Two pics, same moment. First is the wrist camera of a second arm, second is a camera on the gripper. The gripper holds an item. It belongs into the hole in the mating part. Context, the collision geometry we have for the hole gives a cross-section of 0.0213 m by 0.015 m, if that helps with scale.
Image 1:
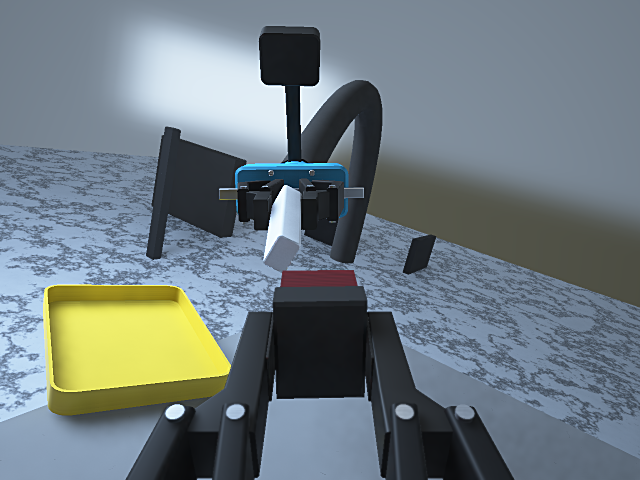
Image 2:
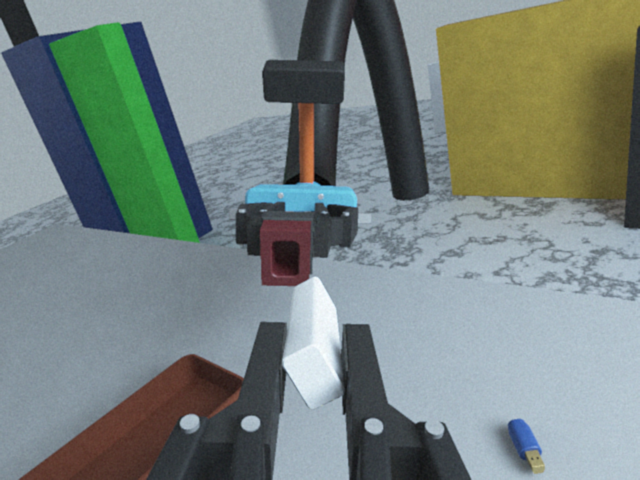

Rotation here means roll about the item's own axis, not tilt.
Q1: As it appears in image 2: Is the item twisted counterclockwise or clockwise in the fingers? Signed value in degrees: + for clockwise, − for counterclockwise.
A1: -30

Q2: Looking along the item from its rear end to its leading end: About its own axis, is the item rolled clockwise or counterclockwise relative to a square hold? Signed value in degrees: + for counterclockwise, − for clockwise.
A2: 30
